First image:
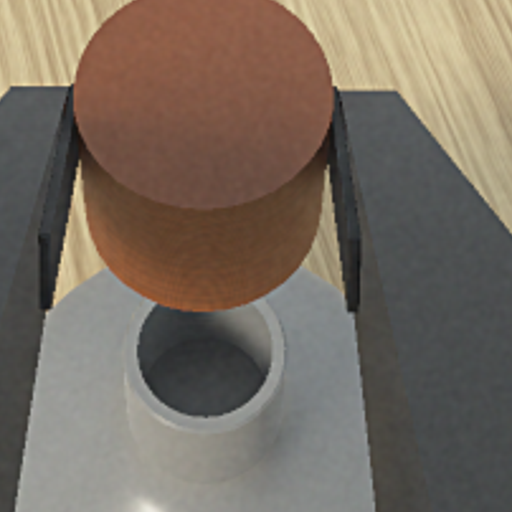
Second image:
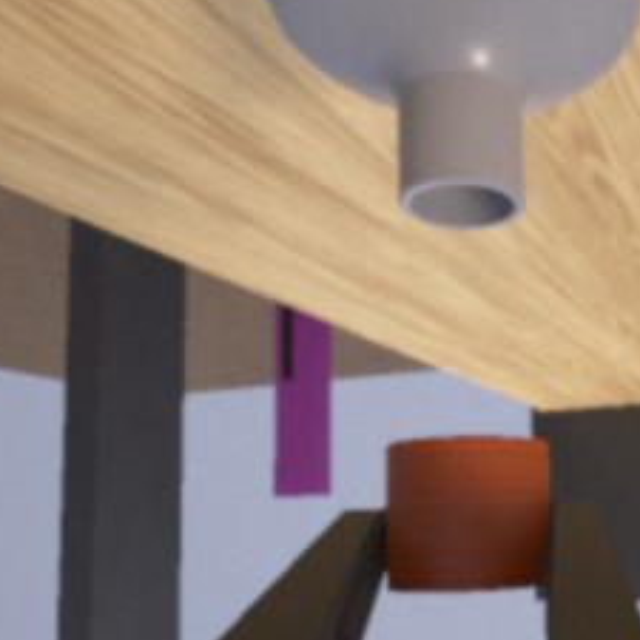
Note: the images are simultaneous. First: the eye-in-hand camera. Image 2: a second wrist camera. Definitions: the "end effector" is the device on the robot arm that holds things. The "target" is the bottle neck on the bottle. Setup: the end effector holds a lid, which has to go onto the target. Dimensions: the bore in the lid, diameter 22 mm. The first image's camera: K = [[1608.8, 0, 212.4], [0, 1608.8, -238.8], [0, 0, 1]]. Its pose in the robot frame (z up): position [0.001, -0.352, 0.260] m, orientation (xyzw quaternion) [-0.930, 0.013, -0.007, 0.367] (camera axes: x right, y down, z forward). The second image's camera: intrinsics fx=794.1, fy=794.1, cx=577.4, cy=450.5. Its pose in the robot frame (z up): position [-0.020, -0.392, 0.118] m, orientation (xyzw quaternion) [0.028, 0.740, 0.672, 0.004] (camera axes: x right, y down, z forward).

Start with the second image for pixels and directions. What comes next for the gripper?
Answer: It's lined up and straight, so push it straight on.
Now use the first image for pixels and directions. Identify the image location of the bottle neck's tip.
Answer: [205, 349]
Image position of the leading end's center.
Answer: [203, 199]
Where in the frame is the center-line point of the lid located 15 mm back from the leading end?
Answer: [203, 125]
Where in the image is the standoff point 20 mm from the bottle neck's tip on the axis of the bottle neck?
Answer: [204, 275]
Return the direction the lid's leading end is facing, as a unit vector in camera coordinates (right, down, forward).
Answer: [0.00, 0.68, 0.73]
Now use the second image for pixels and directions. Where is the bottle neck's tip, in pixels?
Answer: [462, 207]
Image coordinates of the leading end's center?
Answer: [467, 445]
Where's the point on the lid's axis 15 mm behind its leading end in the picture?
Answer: [469, 542]
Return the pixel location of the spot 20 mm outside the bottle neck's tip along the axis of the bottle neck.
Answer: [465, 329]
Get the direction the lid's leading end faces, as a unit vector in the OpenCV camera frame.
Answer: [-0.03, -0.99, 0.10]
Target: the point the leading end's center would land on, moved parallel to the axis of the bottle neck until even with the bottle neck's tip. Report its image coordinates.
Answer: [463, 206]
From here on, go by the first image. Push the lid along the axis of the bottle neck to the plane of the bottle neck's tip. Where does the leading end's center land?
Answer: [203, 350]
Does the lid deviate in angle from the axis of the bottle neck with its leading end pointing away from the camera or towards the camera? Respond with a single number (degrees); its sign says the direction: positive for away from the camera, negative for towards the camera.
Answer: 0
